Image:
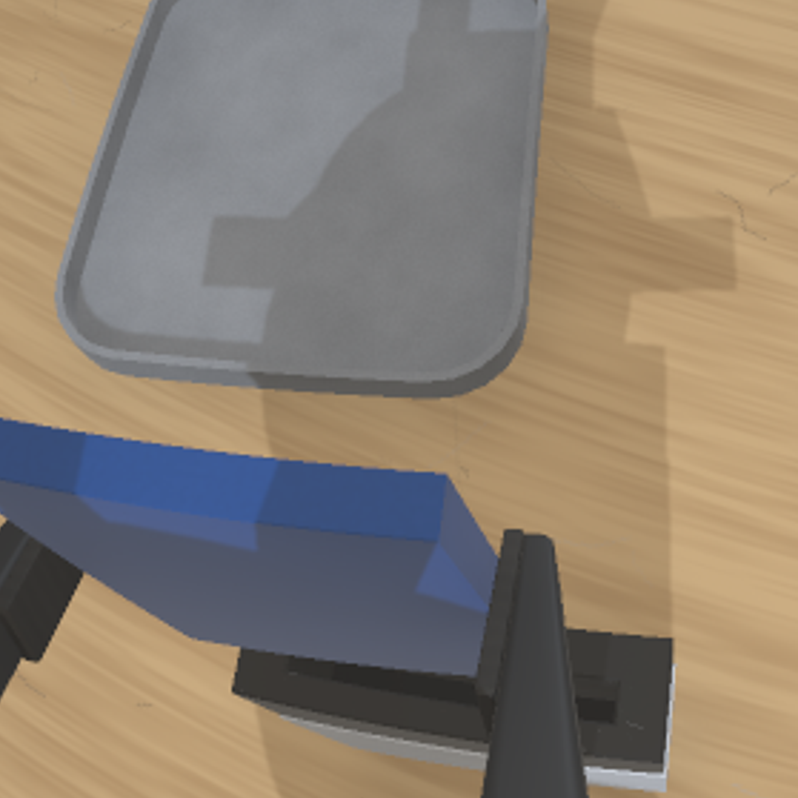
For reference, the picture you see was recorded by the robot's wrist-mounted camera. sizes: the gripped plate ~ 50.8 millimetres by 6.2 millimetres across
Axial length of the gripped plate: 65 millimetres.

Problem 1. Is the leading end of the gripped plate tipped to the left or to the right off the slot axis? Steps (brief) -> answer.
Leading end at (364, 643)
50 mm back along its center line: (225, 530)
If it were straight, that would be at (245, 546)
The difference has a component of 22.3 px to the left
At about 9.47 px/mm, that's 22.3 / 9.47 = 2.4 mm
Its rear end leans asin(2.4 / 50) = 3° that way, so its leading end points to the right
Final answer: right
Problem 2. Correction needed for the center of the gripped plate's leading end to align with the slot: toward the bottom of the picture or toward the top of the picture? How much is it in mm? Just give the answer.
0.6 mm down
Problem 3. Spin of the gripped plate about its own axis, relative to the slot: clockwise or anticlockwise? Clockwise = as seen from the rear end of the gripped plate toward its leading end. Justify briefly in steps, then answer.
Across its leading end, its midline runs from (361, 664) to (366, 622)
Matched to the slot, that would run from (360, 664) to (368, 623)
So it's rolled about 4° anticlockwise
Final answer: anticlockwise
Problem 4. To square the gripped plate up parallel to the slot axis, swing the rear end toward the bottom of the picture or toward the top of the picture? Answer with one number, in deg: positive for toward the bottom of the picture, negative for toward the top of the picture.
+2
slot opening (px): (447, 680)
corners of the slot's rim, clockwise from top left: (293, 630), (617, 681), (613, 722), (285, 670)
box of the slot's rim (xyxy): [285, 630, 617, 722]
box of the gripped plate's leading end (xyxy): [192, 599, 550, 681]
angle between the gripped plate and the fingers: 67°
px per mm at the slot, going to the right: 6.4
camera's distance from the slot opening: 18.5 cm
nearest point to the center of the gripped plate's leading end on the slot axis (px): (417, 654)
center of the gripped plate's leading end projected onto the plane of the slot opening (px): (400, 671)
